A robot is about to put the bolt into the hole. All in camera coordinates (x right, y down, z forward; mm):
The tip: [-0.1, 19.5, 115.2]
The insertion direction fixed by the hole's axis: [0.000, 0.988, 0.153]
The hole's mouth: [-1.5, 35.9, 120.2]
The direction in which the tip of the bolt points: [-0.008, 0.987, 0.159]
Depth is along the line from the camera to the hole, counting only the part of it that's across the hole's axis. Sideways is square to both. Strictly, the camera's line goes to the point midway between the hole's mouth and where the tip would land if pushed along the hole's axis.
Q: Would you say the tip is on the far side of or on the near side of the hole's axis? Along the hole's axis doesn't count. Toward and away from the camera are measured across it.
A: near side

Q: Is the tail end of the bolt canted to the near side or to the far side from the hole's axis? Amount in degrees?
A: 0 degrees

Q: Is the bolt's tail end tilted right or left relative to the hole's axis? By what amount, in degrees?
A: 0 degrees

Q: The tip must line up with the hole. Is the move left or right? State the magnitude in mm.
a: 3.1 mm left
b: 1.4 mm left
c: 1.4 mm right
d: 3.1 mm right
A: b
